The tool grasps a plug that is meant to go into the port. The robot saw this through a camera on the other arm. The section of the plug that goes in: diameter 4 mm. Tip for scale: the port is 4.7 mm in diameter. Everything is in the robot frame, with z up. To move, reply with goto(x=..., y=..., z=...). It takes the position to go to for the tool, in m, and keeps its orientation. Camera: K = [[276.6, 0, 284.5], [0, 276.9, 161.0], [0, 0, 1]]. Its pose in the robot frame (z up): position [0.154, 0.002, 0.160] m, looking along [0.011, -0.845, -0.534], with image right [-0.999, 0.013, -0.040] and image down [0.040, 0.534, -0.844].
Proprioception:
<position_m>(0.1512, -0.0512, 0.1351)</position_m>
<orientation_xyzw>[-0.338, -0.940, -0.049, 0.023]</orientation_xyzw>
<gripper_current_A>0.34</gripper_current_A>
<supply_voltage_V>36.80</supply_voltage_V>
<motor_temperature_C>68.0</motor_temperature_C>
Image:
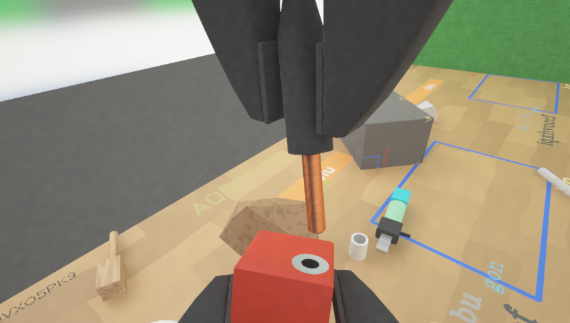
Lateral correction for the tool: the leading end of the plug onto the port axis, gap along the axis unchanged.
goto(x=0.1508, y=-0.0581, z=0.1321)
